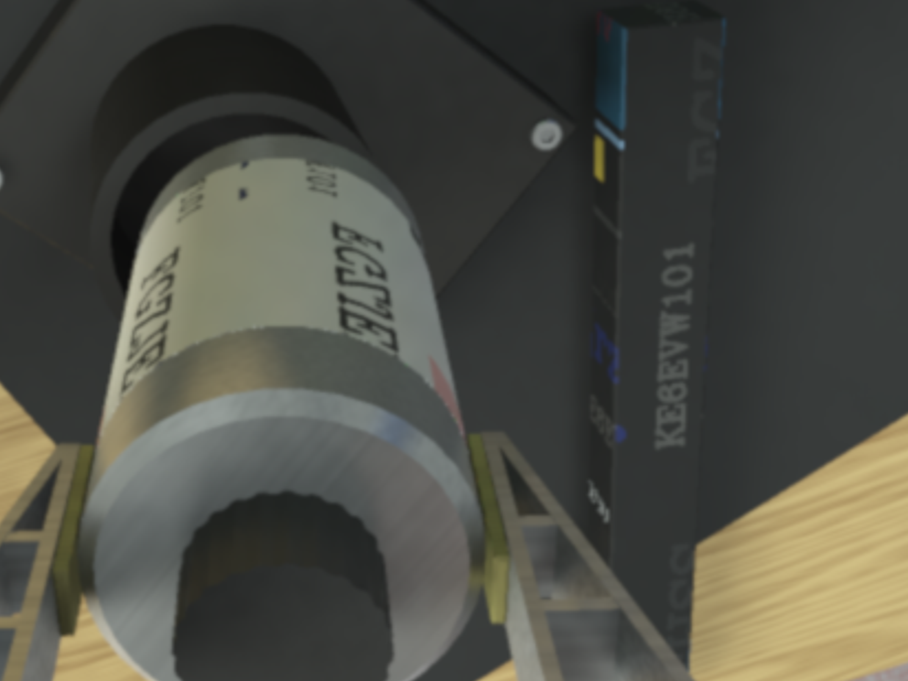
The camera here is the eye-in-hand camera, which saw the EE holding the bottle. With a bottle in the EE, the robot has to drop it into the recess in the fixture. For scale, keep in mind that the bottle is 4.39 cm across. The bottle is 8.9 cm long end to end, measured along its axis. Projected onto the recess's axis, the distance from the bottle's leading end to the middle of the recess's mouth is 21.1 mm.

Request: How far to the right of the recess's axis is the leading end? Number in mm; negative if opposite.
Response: 4.7
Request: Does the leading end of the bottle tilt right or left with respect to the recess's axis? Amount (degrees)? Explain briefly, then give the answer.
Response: Leading end at (281, 263)
50 mm back along its center line: (282, 439)
If it were straight, that would be at (331, 423)
The difference has a component of 51.9 px left
At about 8.13 px/mm, that's 51.9 / 8.13 = 6.4 mm
Its tail end leans asin(6.4 / 50) = 7° that way, so its leading end points right
Answer: Right, 7°
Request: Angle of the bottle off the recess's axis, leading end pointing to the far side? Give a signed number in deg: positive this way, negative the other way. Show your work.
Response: Leading end at (281, 263)
50 mm back along its center line: (282, 439)
If it were straight, that would be at (331, 423)
The difference has a component of 3.3 px to the far side
At about 6.98 px/mm, that's 3.3 / 6.98 = 0.5 mm
Its tail end leans asin(0.5 / 50) = 1° that way, so its leading end points to the near side
Answer: -1
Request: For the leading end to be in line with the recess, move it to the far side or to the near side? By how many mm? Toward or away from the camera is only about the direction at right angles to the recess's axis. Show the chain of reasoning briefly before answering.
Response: Leading end at (281, 263), recess at (244, 240)
Gap along the axis ≈ 21.1 mm
Pushed straight in, it lands at (265, 213)
Its miss has a component of 19.8 px to the near side
Scale that way ≈ 5.45 px/mm
Offset = 19.8 / 5.45 = 3.6 mm
Answer: Far side, 3.6 mm
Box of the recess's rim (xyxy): [110, 113, 375, 358]
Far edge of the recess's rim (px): (277, 353)
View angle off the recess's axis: 23°
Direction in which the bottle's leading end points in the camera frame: [-0.03, -0.43, 0.90]
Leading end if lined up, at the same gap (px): (258, 291)
